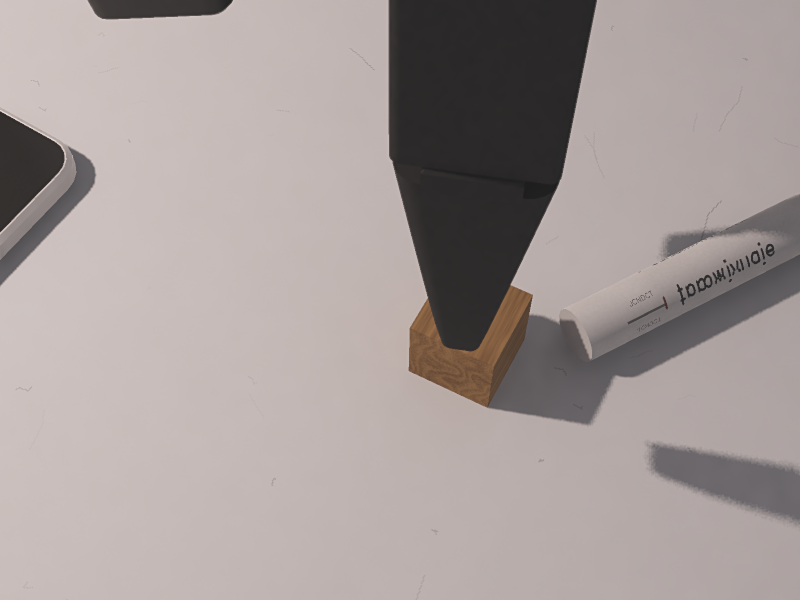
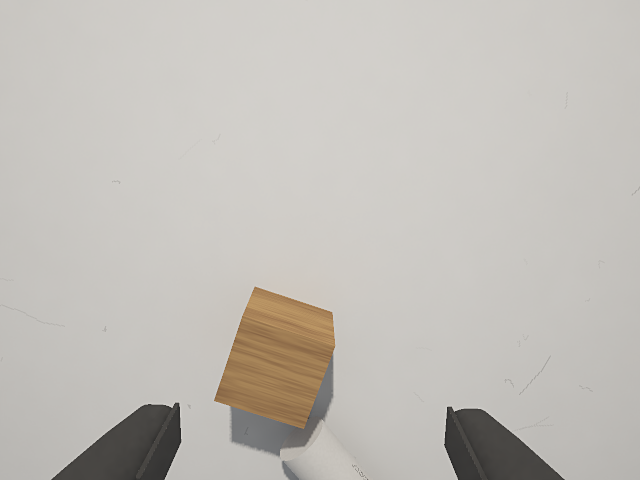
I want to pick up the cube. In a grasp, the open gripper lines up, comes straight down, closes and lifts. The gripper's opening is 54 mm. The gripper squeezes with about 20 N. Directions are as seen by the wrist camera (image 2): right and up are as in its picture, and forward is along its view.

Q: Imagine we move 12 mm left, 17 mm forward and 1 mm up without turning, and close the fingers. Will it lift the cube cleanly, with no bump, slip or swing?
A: No

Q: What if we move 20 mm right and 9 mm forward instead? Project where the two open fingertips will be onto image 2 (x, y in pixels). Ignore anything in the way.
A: (280, 407) and (523, 411)
